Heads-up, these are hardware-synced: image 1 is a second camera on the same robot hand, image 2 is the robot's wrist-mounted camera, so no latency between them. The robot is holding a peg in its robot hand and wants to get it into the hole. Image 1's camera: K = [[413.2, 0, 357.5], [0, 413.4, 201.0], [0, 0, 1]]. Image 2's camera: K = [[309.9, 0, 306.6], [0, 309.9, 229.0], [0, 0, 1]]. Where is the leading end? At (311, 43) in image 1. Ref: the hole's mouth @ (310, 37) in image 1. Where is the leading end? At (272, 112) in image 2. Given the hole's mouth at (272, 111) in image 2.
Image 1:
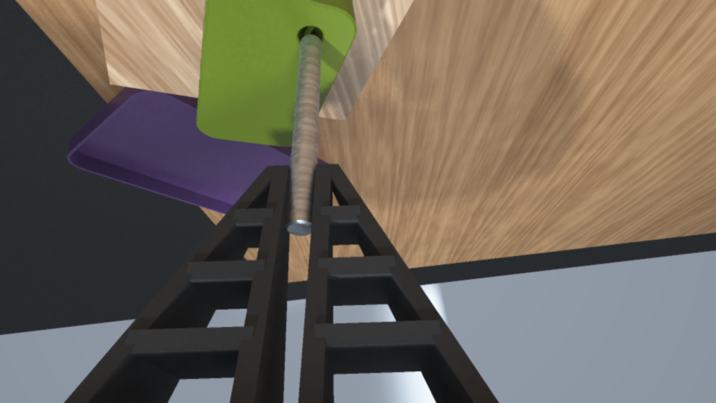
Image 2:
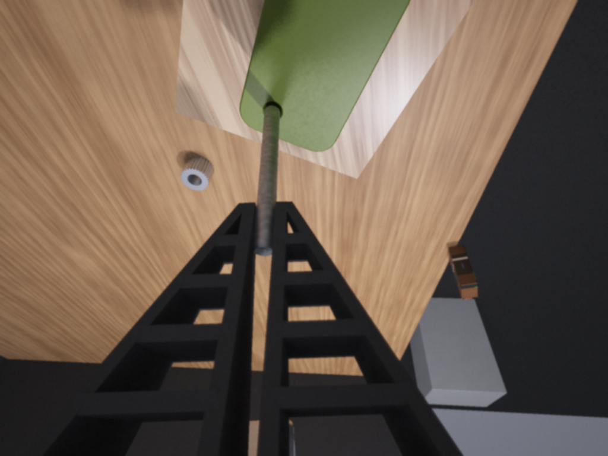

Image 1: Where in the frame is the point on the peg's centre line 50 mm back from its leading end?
(302, 187)
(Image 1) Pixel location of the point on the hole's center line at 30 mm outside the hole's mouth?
(318, 124)
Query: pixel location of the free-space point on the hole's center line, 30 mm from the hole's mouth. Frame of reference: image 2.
(260, 156)
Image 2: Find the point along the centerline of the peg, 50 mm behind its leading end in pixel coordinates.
(265, 219)
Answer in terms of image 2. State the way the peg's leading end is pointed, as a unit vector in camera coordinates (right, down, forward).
[-0.03, -0.83, 0.56]
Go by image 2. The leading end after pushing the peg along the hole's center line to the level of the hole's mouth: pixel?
(272, 109)
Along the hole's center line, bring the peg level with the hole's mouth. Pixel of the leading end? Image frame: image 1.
(310, 38)
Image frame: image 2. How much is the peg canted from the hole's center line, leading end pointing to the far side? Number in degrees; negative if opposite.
-6.4
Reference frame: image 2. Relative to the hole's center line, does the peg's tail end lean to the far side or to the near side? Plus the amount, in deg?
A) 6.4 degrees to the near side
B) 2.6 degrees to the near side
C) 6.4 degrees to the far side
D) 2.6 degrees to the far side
C
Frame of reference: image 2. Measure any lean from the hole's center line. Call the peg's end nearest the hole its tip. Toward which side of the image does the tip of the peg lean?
Left
